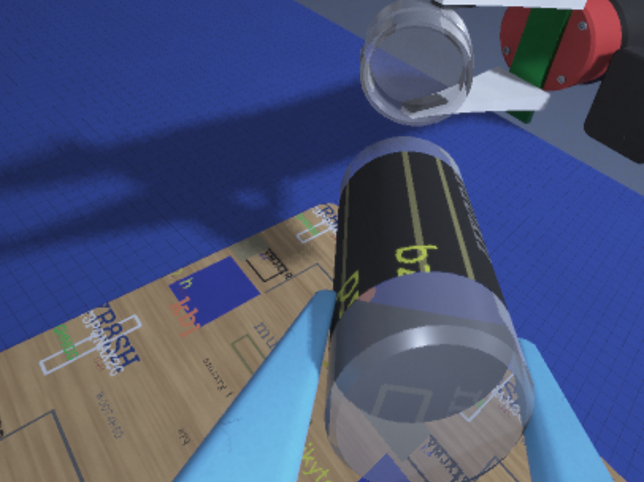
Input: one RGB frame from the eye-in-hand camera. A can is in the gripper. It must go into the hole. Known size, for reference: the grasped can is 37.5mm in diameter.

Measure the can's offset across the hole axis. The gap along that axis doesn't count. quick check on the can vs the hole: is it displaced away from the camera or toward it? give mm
away from the camera, 10.5 mm
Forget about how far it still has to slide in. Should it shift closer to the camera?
Yes
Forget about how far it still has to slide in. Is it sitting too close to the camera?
No
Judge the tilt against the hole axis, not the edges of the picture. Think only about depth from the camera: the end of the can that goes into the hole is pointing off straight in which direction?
Away from the camera
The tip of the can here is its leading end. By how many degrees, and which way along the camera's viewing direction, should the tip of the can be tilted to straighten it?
4° toward the camera
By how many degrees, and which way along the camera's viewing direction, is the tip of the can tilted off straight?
4° away from the camera
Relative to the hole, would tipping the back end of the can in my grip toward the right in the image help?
No
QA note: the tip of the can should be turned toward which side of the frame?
Right
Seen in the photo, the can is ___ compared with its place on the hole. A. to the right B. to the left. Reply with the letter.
B
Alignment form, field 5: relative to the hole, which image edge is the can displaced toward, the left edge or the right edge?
Left edge
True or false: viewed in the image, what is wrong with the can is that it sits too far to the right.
False
